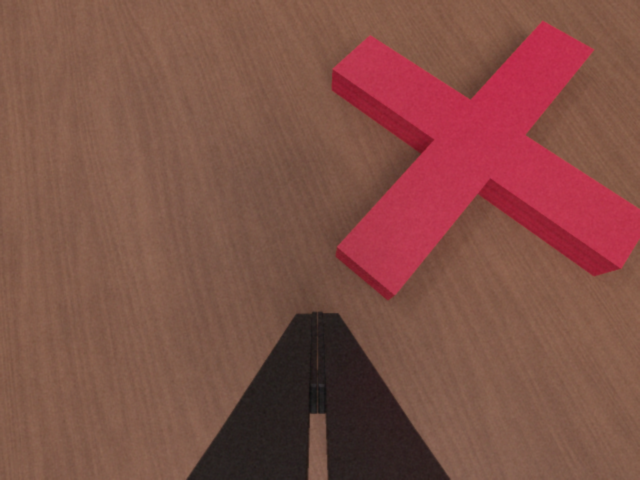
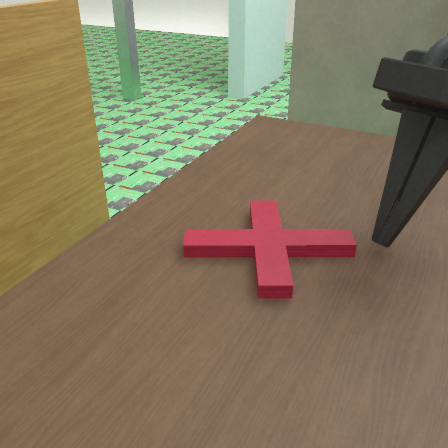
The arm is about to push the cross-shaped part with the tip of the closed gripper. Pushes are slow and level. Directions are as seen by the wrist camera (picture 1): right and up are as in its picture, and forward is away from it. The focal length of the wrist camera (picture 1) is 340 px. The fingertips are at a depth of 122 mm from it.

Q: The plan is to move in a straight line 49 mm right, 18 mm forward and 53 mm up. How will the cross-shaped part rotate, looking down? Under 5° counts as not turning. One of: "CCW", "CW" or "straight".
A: straight

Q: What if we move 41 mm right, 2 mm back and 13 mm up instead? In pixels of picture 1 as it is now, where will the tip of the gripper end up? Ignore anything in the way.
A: (435, 285)

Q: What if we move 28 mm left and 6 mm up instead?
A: (238, 303)

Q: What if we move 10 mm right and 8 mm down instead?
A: (344, 344)
